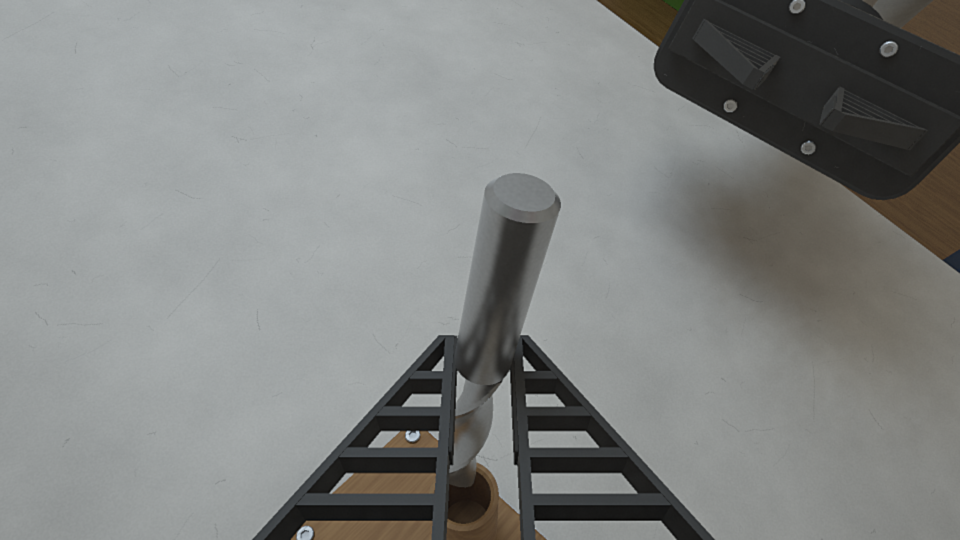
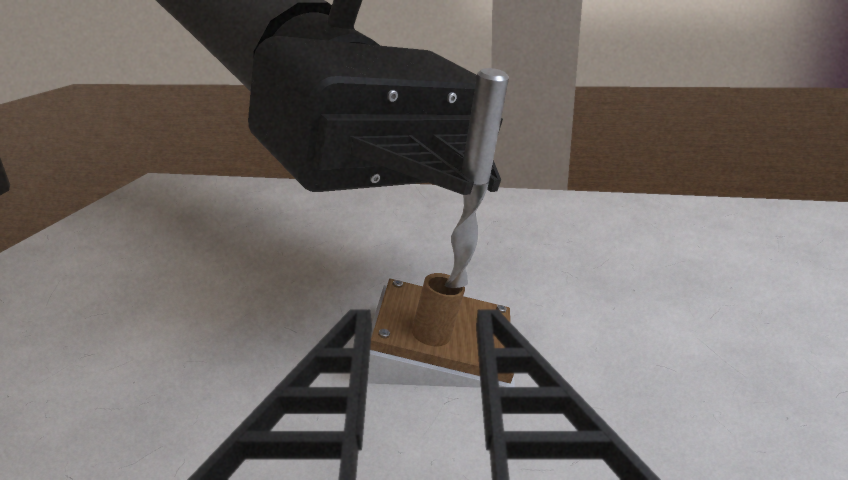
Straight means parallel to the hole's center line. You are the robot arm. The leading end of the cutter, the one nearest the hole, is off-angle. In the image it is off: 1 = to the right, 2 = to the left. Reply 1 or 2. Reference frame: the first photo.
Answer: 2
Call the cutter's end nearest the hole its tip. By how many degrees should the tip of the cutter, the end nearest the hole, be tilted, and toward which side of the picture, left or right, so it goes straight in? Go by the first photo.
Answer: 8.4° to the right
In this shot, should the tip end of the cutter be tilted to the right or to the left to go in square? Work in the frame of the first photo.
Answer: It should be tilted to the right.
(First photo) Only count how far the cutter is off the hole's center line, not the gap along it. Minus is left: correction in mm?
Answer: 2 mm
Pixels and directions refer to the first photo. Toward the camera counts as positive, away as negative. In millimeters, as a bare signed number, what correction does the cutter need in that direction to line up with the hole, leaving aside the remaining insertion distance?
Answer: 5
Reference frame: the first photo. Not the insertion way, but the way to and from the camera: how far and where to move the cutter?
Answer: 5 mm closer to the camera
